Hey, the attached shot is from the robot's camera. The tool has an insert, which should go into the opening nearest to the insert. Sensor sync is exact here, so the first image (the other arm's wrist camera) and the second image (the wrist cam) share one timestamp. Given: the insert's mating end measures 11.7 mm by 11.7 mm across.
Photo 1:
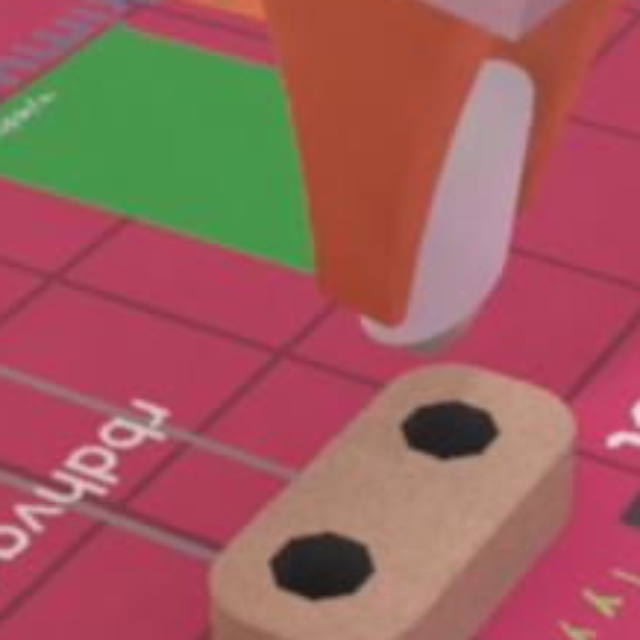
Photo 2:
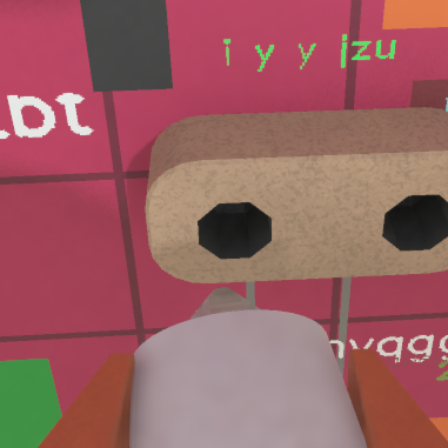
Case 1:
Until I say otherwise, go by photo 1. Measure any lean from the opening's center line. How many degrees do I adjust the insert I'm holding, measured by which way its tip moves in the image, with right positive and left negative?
6°
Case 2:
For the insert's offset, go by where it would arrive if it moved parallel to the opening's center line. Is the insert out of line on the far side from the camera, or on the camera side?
On the far side from the camera, 5 mm.
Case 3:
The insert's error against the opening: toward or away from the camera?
Away
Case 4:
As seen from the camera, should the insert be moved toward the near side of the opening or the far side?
near
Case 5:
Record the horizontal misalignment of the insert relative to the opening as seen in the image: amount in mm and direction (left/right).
3 mm left
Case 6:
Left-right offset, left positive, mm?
3 mm
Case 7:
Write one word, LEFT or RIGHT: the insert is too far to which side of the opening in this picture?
LEFT
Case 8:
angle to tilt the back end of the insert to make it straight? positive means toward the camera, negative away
-9°
